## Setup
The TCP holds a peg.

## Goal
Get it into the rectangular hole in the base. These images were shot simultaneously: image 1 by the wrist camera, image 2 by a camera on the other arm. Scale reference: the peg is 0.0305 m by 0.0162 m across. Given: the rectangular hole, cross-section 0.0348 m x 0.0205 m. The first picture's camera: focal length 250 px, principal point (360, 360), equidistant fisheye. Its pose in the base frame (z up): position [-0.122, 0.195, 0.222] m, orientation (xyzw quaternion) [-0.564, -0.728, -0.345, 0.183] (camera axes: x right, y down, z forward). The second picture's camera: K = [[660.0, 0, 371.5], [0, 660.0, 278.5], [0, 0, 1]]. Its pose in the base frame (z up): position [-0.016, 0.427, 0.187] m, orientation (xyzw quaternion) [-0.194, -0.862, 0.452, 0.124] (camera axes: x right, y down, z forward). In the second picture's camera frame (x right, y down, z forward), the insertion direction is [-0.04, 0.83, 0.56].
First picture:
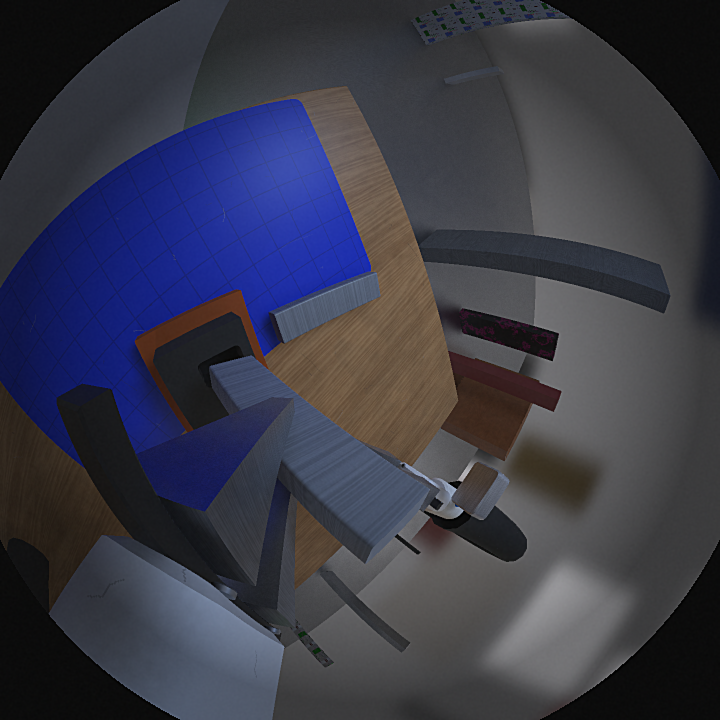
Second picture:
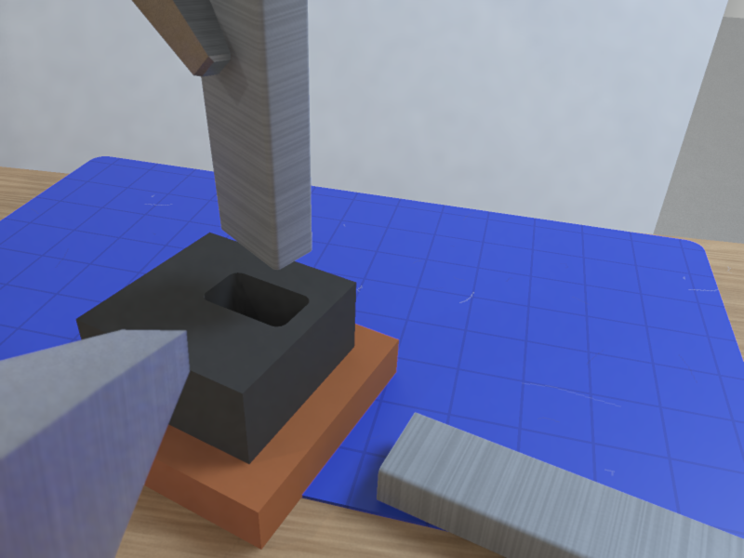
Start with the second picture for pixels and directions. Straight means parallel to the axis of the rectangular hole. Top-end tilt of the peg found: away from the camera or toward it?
The top end is tilted 8° toward the camera.
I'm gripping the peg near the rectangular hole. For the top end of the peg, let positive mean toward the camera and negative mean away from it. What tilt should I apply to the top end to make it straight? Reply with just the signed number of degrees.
-8
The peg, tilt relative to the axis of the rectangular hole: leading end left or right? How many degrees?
right, 1 deg
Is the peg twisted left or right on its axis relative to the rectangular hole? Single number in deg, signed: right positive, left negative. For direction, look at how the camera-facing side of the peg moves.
-16
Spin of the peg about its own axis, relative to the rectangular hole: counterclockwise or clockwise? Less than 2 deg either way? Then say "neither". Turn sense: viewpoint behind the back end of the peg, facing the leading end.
clockwise
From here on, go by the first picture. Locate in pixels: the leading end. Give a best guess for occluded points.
(232, 372)
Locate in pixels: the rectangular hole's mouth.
(223, 366)
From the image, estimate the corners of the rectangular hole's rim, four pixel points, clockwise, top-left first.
(196, 365), (238, 343), (248, 367), (208, 389)
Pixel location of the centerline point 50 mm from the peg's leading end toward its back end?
(269, 413)
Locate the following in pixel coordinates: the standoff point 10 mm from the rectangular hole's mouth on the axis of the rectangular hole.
(225, 371)
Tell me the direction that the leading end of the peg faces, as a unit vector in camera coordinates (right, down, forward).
[-0.72, -0.36, 0.59]
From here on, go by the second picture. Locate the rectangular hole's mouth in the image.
(256, 298)
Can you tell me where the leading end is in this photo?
(266, 238)
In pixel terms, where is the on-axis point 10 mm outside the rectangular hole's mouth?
(254, 274)
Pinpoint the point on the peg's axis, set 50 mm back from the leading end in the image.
(255, 101)
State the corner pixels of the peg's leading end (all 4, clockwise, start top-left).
(218, 227), (256, 208), (314, 249), (276, 271)
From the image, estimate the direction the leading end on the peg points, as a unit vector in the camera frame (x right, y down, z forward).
[-0.05, 0.74, 0.67]
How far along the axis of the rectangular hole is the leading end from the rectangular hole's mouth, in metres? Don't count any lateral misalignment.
0.0240 m
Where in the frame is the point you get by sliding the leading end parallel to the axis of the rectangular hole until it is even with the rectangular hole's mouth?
(269, 296)
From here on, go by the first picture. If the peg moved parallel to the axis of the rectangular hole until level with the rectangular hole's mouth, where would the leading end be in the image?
(225, 360)
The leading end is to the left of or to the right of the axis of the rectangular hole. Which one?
right
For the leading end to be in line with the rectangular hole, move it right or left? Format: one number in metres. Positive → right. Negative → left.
-0.0024
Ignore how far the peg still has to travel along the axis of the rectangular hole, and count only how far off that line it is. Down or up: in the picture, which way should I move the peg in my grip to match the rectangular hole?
down
